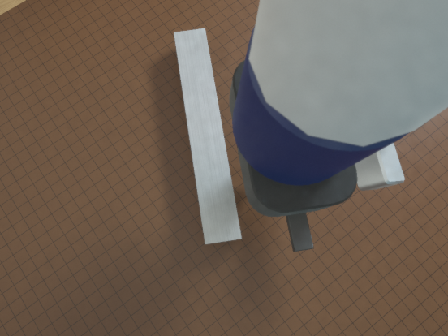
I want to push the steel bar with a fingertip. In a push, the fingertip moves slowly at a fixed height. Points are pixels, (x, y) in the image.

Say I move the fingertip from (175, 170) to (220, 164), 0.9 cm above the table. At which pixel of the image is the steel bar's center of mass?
(205, 132)

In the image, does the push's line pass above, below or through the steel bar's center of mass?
Below it

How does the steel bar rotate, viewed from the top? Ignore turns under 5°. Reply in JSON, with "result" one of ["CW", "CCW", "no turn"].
{"result": "CCW"}
